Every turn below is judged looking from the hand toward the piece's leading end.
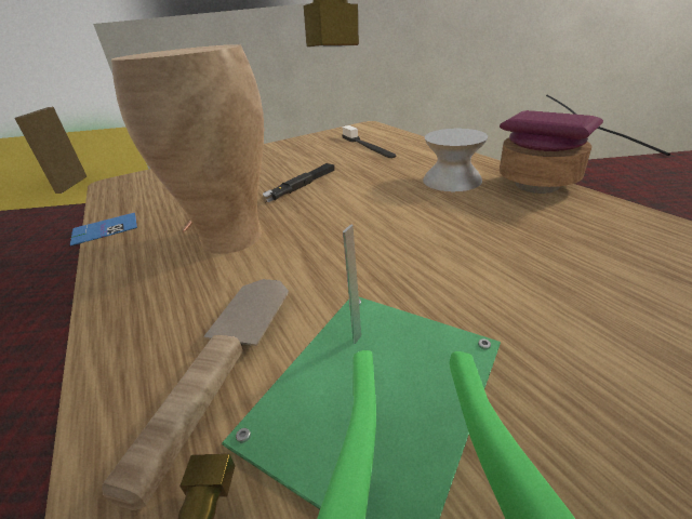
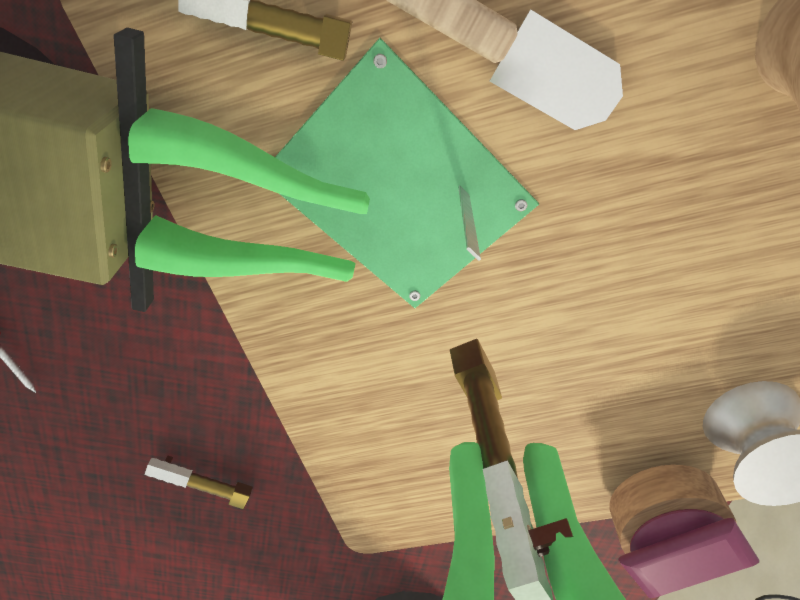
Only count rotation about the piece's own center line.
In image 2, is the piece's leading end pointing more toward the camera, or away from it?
away

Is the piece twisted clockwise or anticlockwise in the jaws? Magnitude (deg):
26° anticlockwise
